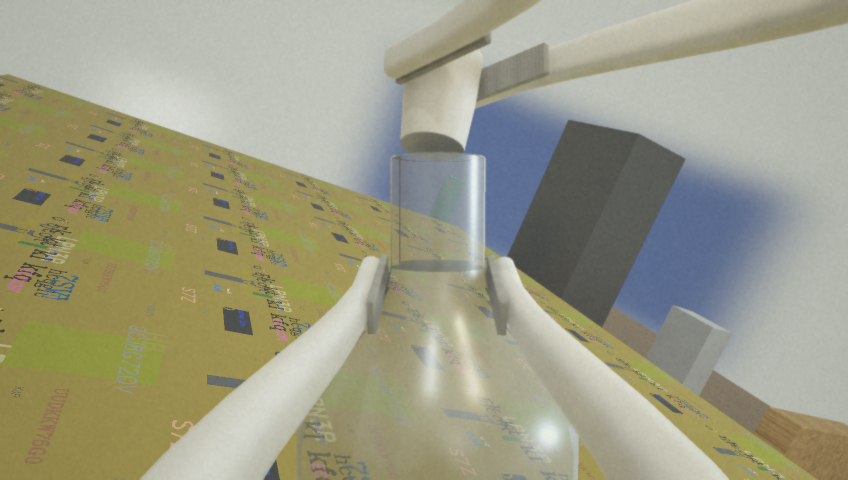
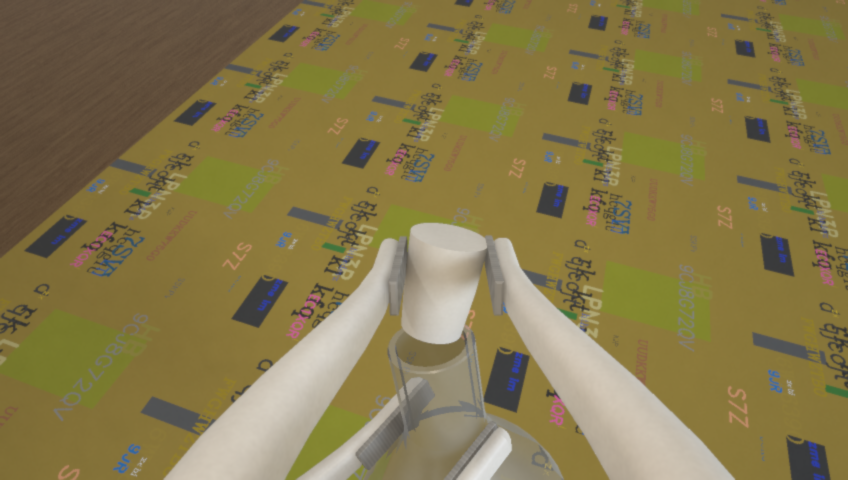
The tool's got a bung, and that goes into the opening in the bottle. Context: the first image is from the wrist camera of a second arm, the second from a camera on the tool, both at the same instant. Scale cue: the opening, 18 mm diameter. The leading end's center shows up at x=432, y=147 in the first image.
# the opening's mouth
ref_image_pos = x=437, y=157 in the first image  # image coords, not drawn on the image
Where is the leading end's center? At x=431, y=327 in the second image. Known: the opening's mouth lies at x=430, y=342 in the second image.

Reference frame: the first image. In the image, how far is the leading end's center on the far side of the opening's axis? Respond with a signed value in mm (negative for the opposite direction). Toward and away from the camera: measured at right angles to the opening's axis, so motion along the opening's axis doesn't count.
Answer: 2.0
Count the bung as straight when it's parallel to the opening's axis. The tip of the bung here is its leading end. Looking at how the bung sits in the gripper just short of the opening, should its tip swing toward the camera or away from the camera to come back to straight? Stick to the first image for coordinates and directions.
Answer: Its tip should swing 19° away from the camera.
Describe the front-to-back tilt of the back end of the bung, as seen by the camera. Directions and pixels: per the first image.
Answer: Leaning away from the camera
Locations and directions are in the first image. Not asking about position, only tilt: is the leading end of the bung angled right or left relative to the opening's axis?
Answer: left
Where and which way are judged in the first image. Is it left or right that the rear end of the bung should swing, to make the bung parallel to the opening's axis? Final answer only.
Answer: left
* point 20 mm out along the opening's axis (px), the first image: x=438, y=70
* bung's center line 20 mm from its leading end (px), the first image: x=443, y=73
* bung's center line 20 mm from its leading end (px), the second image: x=446, y=253
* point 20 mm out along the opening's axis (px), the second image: x=418, y=273
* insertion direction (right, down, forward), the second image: [0.15, 0.88, 0.44]
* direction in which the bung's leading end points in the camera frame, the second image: [-0.17, 0.93, 0.33]
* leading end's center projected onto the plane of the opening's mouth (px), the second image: x=432, y=336
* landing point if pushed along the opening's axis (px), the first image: x=432, y=158
